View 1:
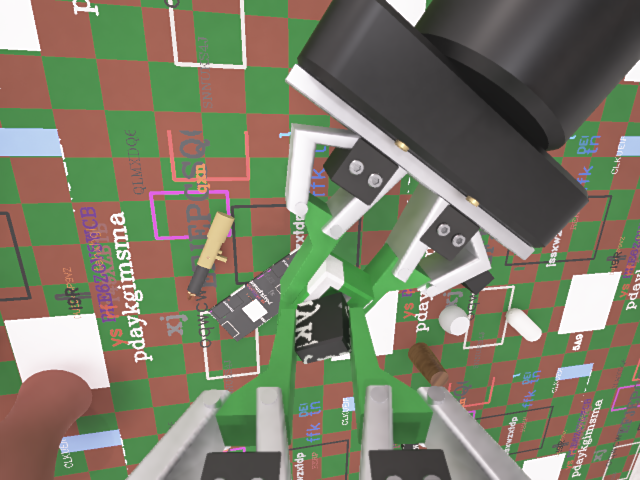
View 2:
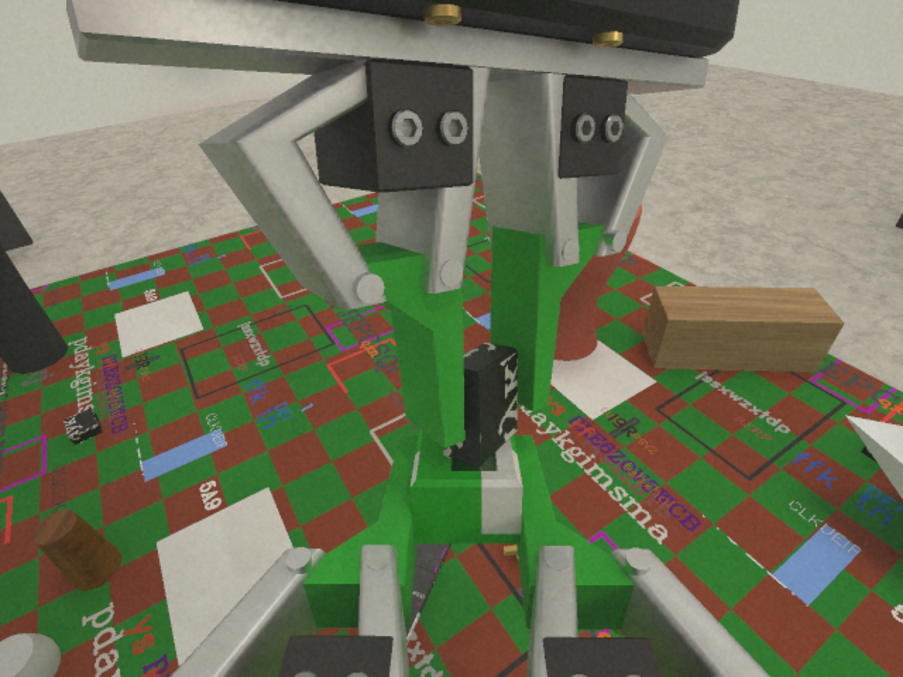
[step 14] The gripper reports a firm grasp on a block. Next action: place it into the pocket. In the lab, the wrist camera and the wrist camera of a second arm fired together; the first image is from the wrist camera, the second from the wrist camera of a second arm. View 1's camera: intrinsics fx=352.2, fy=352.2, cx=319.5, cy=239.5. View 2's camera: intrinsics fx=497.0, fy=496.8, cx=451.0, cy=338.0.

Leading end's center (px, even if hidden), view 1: [323, 304]
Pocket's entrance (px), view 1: [326, 307]
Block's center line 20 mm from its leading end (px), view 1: [322, 347]
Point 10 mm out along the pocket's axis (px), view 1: [326, 326]
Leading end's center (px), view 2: [481, 446]
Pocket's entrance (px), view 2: [473, 446]
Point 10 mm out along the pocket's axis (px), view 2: [473, 407]
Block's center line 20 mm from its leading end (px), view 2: [481, 364]
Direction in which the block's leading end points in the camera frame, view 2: [0.02, 0.95, 0.32]
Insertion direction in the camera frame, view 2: [0.02, 0.93, 0.37]
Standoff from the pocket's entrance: 0.6 mm
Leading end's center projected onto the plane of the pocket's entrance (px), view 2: [481, 448]
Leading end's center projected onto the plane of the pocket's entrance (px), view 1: [323, 303]
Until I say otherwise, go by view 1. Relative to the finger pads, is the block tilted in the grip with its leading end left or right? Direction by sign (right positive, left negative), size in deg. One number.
+2
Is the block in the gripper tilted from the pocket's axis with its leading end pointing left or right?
Right
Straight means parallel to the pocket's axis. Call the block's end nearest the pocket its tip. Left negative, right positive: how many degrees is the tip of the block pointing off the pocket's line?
2°
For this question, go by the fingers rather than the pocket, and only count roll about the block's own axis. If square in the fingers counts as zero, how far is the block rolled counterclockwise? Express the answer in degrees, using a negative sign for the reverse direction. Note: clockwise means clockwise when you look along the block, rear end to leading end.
+22
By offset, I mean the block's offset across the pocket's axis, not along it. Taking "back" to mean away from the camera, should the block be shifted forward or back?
back
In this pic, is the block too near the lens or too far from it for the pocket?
Too near
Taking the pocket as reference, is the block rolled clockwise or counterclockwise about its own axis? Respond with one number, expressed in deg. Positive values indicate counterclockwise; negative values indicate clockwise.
-32
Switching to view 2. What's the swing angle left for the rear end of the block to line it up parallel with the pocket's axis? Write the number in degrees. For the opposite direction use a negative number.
0
